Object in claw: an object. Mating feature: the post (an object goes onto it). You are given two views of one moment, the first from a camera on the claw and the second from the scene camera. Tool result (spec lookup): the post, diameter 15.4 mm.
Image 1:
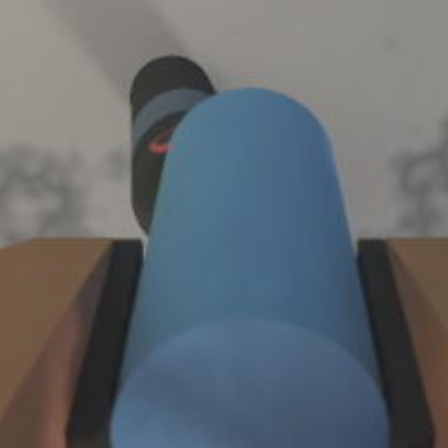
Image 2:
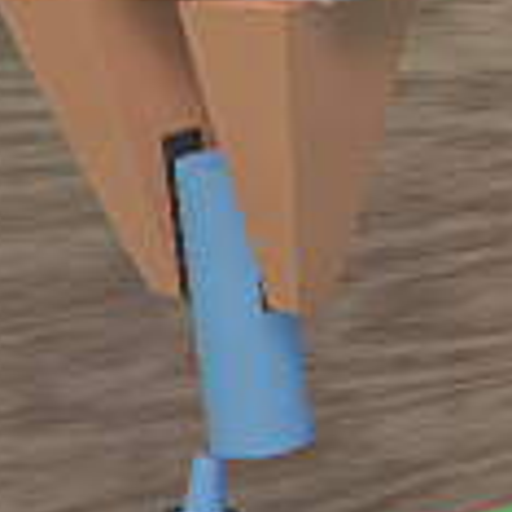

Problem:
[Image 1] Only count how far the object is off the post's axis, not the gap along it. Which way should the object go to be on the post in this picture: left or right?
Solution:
left
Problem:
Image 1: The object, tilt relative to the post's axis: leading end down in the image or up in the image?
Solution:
up
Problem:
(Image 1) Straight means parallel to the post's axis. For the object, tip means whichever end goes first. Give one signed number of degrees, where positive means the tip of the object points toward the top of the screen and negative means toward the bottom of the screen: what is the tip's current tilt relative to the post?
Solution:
9
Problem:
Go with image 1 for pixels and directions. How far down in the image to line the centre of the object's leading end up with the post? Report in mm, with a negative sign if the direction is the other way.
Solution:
9.3
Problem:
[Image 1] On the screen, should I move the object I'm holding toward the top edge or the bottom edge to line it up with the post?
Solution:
bottom
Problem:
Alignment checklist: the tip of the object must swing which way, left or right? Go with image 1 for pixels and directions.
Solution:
left
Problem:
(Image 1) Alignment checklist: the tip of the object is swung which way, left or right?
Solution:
right
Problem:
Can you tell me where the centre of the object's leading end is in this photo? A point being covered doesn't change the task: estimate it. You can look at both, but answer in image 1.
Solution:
x=250, y=168
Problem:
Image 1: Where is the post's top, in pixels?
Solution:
x=213, y=246
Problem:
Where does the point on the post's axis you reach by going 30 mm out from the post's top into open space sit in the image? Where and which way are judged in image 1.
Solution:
x=239, y=337
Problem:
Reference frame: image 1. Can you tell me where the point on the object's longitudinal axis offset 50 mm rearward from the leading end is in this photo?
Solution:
x=249, y=417
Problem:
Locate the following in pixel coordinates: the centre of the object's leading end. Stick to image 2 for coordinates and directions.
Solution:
x=260, y=442
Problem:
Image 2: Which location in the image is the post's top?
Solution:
x=207, y=455
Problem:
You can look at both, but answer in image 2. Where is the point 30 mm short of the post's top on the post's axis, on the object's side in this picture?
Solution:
x=218, y=292
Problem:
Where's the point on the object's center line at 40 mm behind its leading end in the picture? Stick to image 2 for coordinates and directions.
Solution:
x=234, y=229
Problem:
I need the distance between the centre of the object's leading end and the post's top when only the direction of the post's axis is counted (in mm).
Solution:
1.8 mm
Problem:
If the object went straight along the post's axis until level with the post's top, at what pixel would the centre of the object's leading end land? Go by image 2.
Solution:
x=260, y=452
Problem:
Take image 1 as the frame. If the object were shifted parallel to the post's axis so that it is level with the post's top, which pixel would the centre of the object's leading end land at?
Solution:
x=248, y=164
